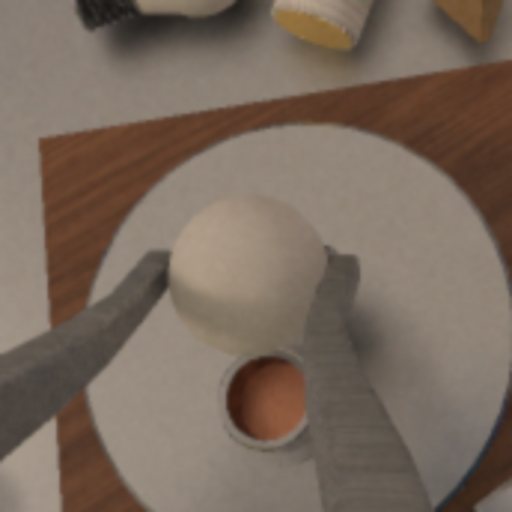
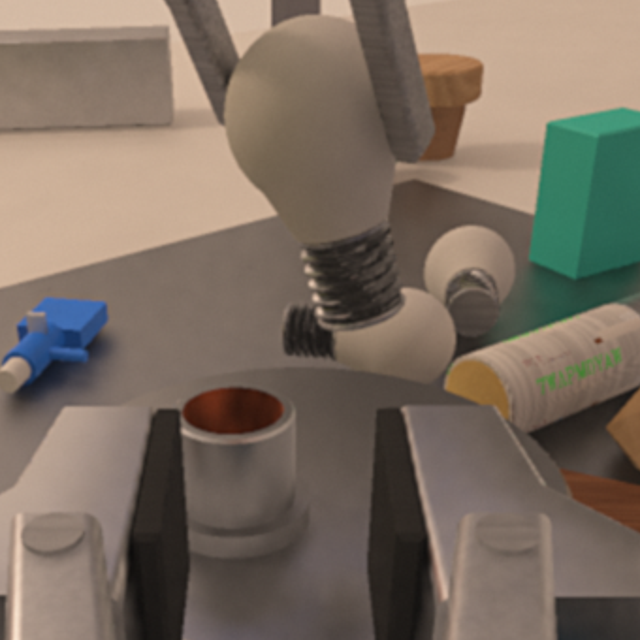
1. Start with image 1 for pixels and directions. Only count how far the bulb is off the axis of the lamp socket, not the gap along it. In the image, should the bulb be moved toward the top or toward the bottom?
Bottom

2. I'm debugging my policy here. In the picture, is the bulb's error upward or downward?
Upward

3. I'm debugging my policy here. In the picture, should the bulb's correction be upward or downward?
Downward

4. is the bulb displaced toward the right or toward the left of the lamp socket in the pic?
toward the right

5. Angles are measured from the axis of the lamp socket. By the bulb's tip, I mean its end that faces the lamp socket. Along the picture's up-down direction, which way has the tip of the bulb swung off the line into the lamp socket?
Upward

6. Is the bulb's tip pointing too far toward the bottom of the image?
No

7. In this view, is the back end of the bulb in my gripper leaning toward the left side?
Yes

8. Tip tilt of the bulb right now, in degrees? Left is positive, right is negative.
-13°

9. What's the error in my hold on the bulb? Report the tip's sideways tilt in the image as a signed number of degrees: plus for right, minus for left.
13°
